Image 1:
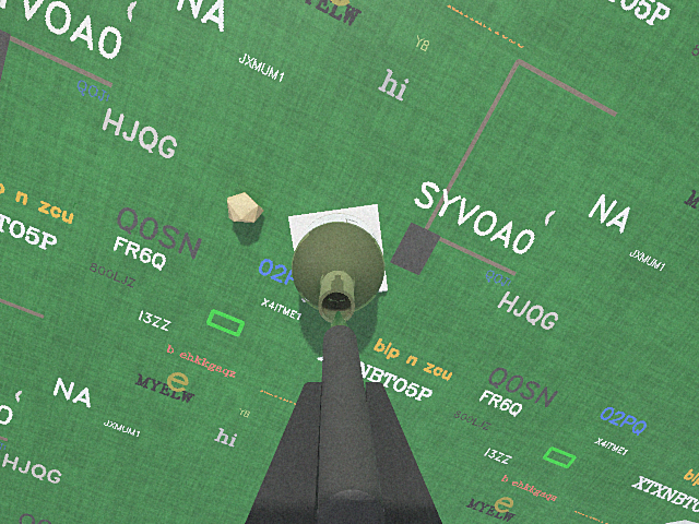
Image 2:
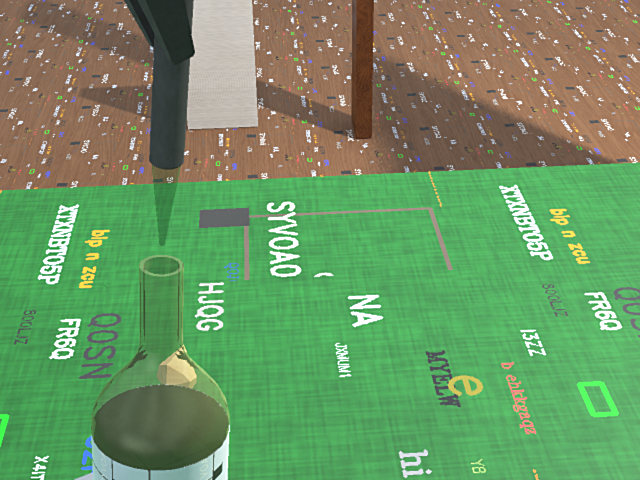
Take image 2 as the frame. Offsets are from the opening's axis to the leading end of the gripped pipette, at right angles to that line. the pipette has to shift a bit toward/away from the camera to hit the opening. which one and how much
away, 0.7 mm
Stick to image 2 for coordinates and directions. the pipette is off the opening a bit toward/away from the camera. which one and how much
toward, 0.7 mm
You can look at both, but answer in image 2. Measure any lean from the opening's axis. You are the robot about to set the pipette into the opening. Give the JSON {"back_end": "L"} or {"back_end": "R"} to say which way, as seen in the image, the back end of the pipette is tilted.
{"back_end": "R"}
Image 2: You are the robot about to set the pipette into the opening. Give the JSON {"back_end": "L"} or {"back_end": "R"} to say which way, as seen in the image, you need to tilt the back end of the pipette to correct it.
{"back_end": "L"}
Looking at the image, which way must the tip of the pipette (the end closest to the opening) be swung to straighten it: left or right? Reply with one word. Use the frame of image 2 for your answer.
right
